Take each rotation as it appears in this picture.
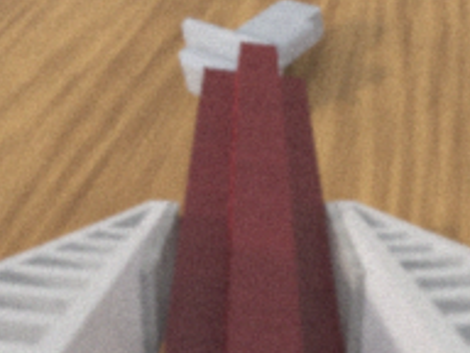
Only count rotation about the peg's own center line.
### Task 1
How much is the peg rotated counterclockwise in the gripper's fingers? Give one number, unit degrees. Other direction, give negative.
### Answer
-7

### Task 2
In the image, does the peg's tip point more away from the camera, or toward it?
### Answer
Away
